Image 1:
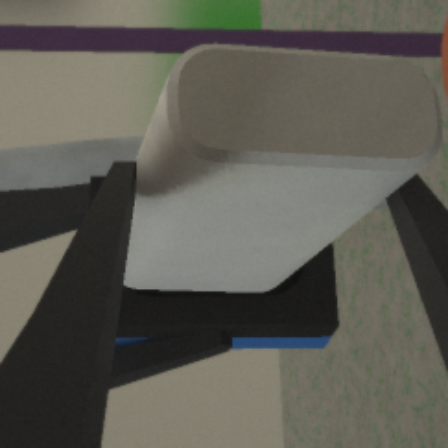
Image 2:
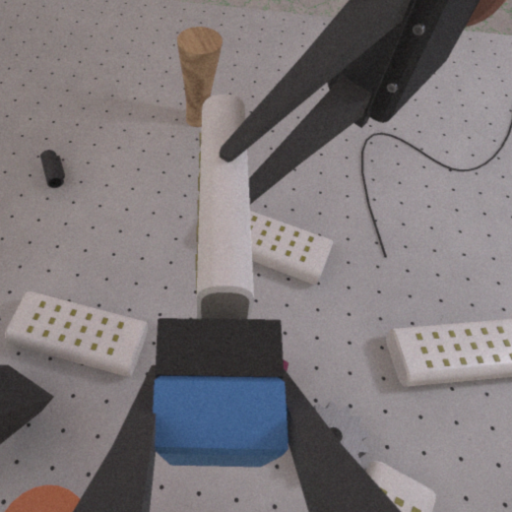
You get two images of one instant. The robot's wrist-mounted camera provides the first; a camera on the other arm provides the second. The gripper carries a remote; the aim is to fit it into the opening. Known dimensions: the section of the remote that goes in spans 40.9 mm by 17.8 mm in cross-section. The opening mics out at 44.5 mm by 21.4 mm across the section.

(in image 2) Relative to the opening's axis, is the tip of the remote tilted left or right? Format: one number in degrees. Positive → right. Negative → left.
0
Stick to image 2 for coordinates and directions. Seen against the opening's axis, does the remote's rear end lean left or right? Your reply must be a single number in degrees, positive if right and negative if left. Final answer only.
0
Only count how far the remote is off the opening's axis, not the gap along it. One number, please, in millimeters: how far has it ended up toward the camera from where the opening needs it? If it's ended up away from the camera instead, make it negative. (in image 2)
+2.7 mm
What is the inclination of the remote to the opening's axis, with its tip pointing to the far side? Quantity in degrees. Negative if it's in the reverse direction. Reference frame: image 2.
-11
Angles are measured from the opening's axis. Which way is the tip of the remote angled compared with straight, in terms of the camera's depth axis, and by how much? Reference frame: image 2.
Toward the camera, 11°
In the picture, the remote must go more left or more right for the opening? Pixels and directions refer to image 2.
More left
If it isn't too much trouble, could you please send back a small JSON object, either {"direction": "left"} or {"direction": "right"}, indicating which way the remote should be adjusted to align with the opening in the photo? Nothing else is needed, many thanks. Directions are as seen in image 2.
{"direction": "left"}
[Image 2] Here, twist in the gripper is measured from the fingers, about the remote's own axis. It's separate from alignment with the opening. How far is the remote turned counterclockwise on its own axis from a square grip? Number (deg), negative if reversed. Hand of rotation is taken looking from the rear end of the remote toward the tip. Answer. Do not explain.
0
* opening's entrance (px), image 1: (209, 247)
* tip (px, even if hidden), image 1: (197, 250)
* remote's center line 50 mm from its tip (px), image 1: (244, 188)
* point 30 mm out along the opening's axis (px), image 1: (209, 212)
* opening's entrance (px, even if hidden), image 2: (217, 345)
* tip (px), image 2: (223, 322)
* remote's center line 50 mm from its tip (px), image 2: (223, 207)
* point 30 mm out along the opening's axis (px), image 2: (216, 262)
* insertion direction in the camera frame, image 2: [-0.02, 0.90, -0.43]
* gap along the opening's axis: 6.9 mm
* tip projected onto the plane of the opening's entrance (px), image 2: (224, 343)
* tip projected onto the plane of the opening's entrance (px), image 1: (197, 257)
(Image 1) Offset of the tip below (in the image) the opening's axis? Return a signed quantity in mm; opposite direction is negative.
2.2
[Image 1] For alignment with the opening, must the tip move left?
no
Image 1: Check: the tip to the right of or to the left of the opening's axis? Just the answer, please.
left
